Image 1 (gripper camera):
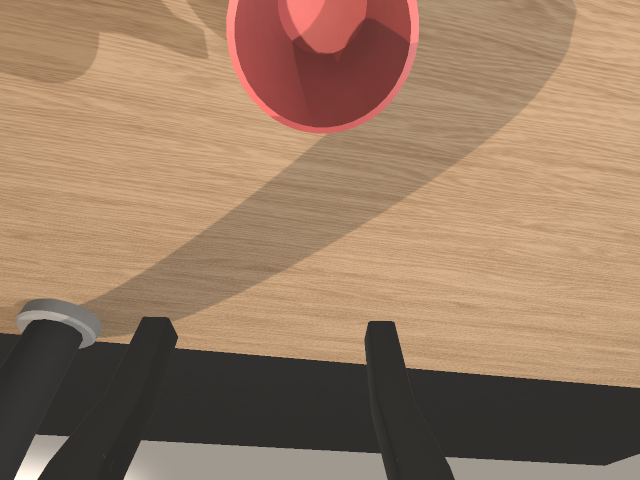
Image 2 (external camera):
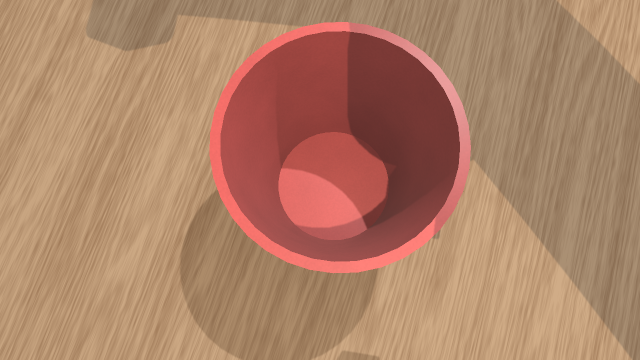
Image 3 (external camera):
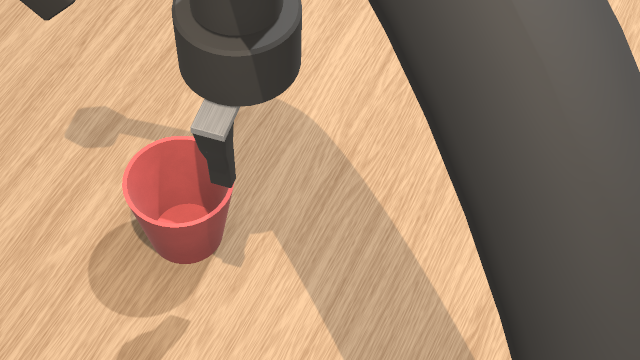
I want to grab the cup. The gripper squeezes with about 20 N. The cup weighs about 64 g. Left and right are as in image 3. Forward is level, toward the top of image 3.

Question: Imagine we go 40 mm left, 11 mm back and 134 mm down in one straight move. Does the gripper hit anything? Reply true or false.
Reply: true
